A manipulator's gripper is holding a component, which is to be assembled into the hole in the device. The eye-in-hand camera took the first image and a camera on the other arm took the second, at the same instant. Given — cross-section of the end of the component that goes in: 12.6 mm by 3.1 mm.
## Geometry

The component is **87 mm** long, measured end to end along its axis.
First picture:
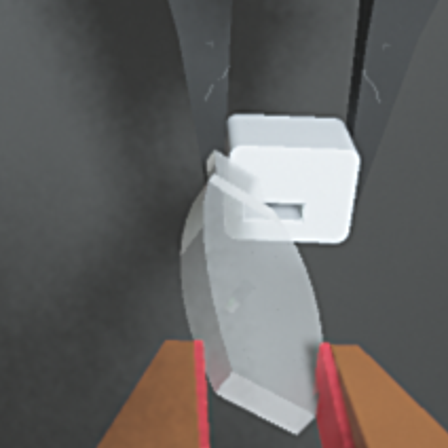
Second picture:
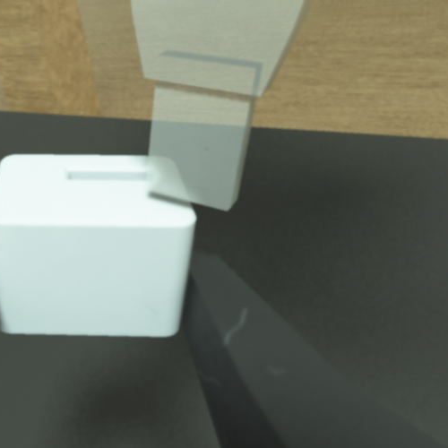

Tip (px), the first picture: [233, 168]
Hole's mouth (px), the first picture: [273, 212]
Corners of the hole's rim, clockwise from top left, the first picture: [245, 203], [303, 205], [301, 221], [244, 219]
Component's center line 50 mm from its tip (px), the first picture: [248, 278]
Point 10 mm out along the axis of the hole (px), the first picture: [277, 231]
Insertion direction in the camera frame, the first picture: [-0.03, -0.54, 0.84]
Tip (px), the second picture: [189, 196]
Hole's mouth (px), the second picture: [110, 173]
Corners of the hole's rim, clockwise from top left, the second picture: [68, 167], [151, 168], [154, 179], [68, 178]
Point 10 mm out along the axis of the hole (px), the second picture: [114, 114]
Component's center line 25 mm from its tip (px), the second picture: [215, 13]
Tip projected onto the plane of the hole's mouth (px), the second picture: [188, 207]
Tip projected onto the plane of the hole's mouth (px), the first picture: [232, 165]

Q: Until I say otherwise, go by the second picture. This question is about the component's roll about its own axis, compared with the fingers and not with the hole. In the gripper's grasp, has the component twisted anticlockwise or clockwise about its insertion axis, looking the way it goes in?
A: Clockwise

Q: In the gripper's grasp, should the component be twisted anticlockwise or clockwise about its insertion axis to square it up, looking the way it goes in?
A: Anticlockwise

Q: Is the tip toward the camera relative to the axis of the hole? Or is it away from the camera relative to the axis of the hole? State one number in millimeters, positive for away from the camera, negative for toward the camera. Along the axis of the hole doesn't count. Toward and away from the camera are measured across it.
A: -10

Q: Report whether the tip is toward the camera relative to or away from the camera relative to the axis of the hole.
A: Toward

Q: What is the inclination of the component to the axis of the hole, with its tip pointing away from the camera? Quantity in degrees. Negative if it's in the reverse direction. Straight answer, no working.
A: 0

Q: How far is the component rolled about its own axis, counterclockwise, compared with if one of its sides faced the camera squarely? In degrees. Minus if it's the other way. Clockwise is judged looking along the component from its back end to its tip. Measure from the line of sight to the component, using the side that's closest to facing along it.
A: -17

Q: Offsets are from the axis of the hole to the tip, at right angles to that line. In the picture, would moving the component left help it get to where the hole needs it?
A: Yes

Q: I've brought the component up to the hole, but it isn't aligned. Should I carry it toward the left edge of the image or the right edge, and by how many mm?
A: The left edge, 12 mm

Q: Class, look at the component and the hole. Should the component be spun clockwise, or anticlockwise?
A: anticlockwise
